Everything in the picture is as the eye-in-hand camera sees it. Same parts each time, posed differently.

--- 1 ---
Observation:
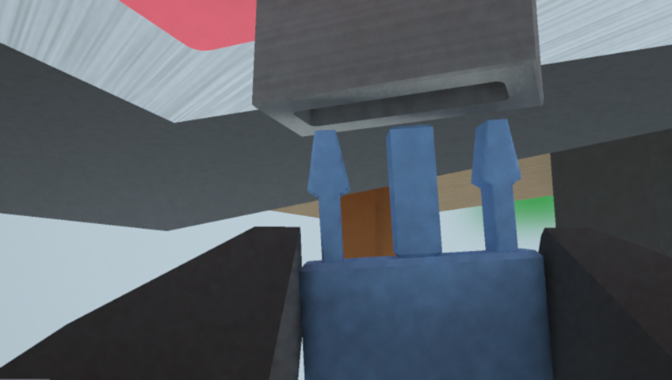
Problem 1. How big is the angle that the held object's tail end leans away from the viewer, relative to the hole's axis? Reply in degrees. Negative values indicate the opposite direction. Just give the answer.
9

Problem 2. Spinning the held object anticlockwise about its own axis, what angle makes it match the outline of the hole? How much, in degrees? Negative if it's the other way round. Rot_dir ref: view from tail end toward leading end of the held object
23

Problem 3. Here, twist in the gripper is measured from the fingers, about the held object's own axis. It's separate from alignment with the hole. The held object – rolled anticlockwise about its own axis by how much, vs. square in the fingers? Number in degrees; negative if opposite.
0

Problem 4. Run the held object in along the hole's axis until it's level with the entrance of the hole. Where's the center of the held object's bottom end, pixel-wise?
[407, 109]

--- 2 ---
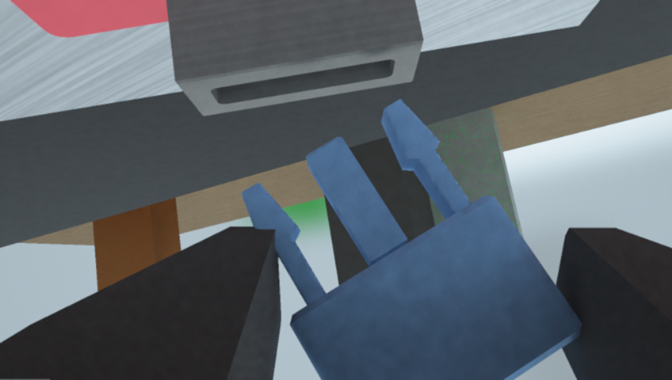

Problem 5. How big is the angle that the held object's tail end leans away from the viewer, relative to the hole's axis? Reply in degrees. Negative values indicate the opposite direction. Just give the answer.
-1

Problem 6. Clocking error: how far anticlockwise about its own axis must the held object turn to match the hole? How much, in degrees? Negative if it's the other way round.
1

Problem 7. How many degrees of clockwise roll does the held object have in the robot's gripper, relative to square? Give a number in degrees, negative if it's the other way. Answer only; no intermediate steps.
0

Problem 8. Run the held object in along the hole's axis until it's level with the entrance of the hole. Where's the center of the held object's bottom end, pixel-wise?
[308, 62]

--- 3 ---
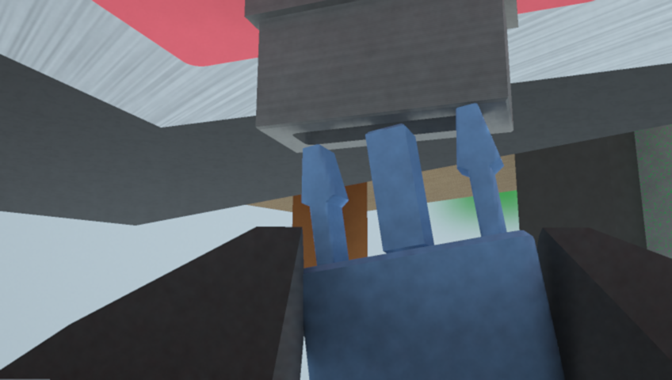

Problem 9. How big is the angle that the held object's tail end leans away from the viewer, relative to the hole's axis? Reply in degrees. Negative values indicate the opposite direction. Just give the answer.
-1

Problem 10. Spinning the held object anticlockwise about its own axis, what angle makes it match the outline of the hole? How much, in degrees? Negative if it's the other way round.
-2

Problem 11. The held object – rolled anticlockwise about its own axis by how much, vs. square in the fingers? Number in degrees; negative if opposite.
22

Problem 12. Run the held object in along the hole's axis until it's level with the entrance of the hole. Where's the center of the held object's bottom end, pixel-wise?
[390, 120]

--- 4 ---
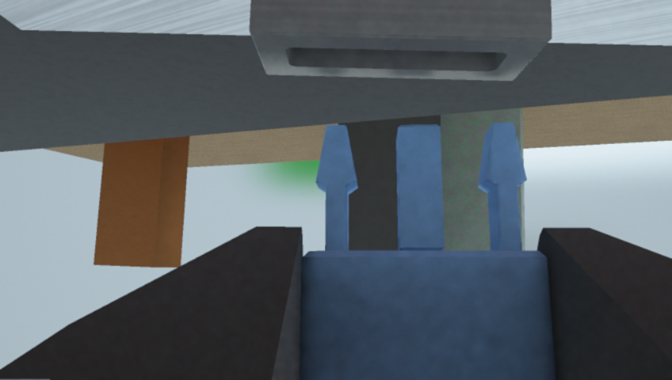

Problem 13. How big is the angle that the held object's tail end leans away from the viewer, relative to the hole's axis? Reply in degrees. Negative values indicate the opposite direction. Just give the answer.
-3

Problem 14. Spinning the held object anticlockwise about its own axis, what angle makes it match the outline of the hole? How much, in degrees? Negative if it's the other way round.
-3

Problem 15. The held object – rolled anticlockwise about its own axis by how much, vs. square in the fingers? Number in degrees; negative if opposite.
3

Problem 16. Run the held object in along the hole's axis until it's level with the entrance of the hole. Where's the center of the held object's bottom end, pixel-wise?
[417, 73]

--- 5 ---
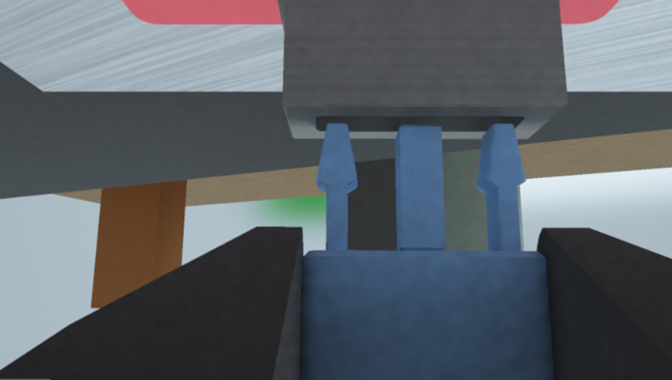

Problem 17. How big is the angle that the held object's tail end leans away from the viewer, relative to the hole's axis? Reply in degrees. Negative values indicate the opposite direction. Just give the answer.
0

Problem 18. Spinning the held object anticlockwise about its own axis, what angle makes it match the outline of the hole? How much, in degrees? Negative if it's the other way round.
0

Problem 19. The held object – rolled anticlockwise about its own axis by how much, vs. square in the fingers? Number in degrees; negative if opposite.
0

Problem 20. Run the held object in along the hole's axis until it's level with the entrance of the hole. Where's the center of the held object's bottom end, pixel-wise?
[417, 124]

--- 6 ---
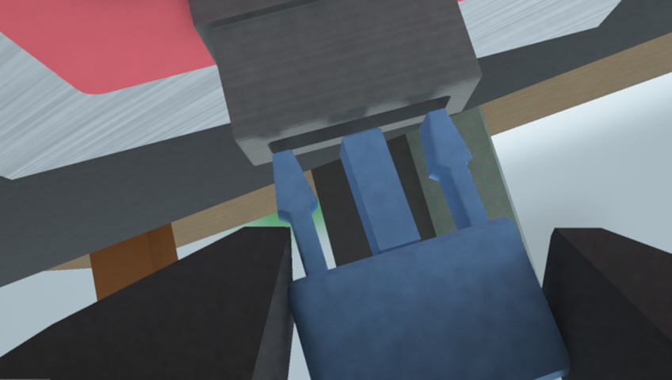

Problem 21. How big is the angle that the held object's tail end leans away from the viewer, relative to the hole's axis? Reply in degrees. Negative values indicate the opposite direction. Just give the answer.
-4

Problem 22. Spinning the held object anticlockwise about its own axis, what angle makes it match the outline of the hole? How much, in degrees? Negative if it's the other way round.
6

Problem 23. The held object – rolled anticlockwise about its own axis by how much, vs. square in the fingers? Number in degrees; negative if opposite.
-4

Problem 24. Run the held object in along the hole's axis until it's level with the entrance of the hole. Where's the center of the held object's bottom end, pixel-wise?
[351, 115]

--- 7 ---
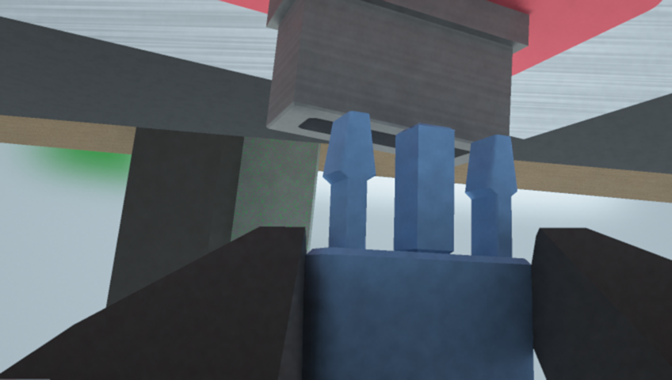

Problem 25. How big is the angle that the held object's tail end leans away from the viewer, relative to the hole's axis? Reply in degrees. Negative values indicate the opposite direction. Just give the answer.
2

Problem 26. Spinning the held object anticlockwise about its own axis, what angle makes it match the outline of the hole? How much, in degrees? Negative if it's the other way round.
1

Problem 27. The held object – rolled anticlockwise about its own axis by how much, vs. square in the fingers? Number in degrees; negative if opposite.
-23

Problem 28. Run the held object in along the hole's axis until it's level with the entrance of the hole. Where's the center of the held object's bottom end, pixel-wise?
[425, 119]

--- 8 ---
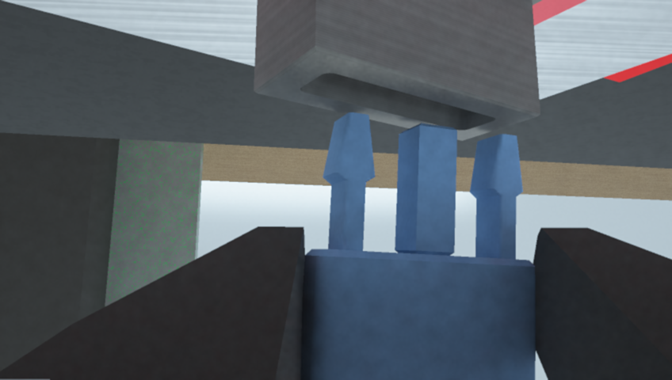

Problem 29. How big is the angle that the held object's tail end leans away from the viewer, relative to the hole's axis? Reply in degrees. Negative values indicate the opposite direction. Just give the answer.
4

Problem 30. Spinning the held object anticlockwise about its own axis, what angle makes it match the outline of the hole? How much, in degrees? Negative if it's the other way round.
-14

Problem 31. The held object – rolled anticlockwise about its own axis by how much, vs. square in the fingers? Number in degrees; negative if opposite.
-20

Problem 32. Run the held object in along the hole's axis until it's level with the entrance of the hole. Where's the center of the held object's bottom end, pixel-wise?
[426, 116]
